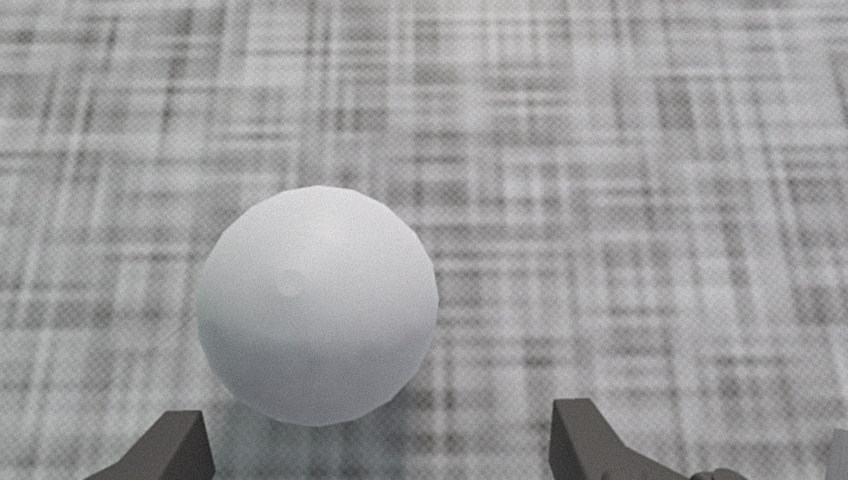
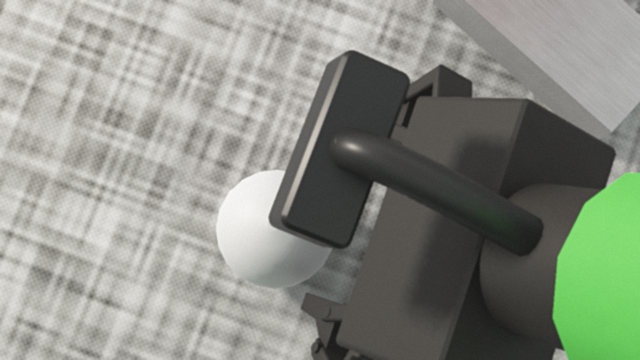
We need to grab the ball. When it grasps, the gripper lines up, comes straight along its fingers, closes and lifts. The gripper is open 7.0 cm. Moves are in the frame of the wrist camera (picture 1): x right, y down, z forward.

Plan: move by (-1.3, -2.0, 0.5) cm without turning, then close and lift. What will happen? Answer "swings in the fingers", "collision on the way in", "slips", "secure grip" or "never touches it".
secure grip

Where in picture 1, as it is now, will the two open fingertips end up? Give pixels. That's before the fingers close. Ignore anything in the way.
(158, 340) and (484, 330)

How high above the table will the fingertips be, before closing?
2.9 cm
